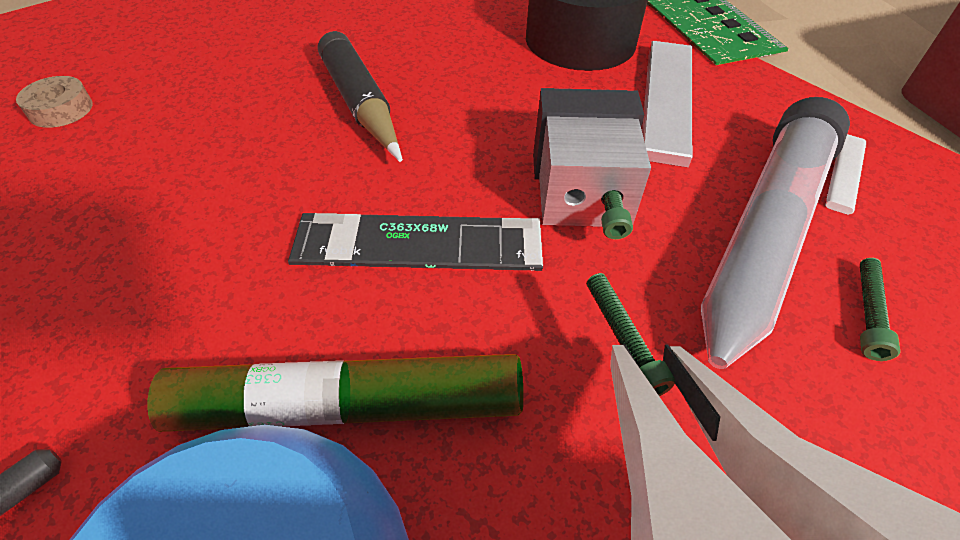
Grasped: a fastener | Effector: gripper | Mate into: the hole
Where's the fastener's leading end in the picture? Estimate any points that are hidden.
(595, 279)
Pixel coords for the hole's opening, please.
(574, 197)
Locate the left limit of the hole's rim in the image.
(565, 198)
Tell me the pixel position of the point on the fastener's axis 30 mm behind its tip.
(647, 369)
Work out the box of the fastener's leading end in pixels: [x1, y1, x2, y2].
[585, 272, 604, 286]
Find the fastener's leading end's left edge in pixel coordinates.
(585, 283)
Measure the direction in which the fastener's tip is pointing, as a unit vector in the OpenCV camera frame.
[-0.31, -0.74, 0.60]
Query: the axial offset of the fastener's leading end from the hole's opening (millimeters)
38.9 mm
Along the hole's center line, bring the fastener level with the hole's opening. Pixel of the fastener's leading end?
(582, 185)
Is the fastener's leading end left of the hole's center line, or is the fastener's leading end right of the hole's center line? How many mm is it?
right, 2.9 mm
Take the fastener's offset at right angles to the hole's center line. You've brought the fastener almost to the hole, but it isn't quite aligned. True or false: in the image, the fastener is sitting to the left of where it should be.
False
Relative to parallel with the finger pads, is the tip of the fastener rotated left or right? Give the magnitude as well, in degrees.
left, 19°
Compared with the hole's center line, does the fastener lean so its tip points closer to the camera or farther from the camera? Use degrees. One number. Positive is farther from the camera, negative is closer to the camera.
-5
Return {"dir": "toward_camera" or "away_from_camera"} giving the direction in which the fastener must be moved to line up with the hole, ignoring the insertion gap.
{"dir": "away_from_camera"}
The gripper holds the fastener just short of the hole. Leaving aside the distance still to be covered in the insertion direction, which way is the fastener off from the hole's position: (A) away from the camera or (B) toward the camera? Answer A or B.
B
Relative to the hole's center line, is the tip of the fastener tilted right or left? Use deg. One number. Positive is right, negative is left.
-19
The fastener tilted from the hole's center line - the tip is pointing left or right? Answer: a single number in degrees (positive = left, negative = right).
19
